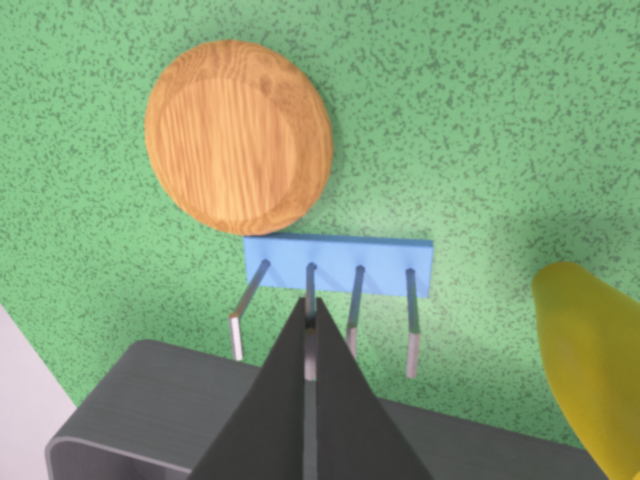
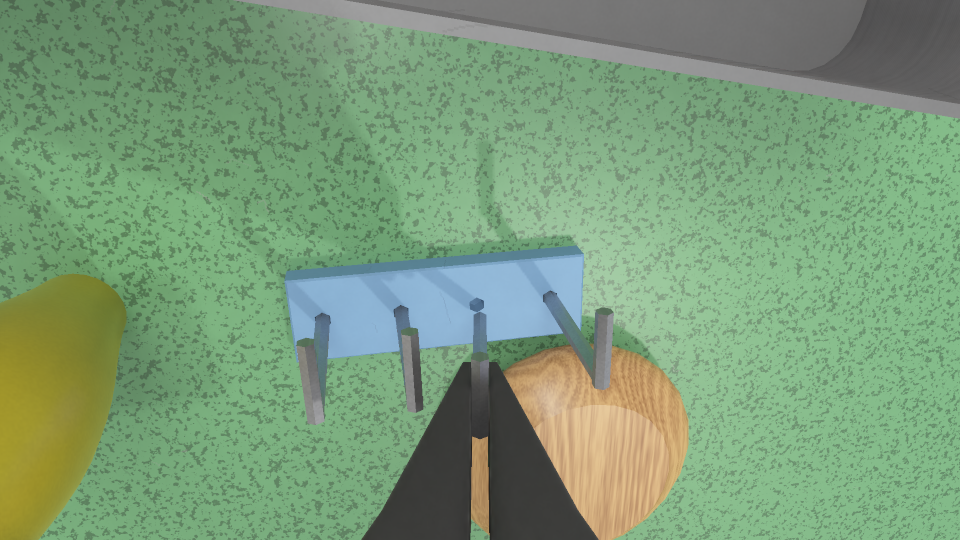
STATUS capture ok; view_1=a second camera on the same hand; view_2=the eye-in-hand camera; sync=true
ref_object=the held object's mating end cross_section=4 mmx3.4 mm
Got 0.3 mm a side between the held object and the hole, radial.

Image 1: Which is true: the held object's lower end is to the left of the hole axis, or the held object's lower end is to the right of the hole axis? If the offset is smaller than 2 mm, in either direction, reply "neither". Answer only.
neither

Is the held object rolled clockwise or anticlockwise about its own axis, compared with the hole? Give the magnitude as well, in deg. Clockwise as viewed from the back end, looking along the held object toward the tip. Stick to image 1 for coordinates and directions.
Clockwise, 1.3°

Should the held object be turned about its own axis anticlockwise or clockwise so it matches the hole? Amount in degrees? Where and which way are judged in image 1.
Anticlockwise, 1.3°

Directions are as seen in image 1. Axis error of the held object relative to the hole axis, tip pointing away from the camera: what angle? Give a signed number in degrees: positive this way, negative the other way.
4.1

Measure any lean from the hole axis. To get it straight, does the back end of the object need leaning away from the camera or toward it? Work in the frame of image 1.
Away from the camera

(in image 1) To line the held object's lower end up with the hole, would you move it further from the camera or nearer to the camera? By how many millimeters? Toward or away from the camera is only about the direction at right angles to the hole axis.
Further, 2 mm

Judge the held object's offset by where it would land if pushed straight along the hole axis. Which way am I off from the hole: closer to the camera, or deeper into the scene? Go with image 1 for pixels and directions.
Closer to the camera.

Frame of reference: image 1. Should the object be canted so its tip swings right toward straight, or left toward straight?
Right
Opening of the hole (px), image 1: [312, 266]
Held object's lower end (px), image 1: [310, 267]
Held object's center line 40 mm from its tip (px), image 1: [310, 323]
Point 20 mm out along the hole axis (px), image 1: [303, 290]
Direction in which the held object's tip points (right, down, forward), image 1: [0.00, -0.41, 0.91]
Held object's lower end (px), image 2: [480, 317]
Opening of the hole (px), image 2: [476, 305]
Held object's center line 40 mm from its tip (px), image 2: [480, 404]
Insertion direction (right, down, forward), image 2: [-0.17, -0.38, 0.91]
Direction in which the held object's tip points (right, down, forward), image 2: [0.00, -0.41, 0.91]
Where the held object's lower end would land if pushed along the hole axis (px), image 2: [477, 310]
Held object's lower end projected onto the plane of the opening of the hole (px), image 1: [312, 262]

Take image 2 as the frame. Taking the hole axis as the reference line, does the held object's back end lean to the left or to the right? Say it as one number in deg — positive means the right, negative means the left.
-9.8

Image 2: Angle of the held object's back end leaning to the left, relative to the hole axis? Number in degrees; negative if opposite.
9.8
